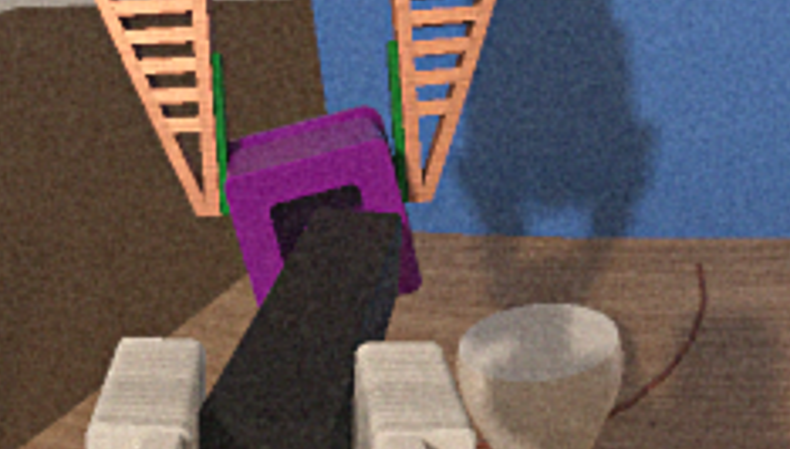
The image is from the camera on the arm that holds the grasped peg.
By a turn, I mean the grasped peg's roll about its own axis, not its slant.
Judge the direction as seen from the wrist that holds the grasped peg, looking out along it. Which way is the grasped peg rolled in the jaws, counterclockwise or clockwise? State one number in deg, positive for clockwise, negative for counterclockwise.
0
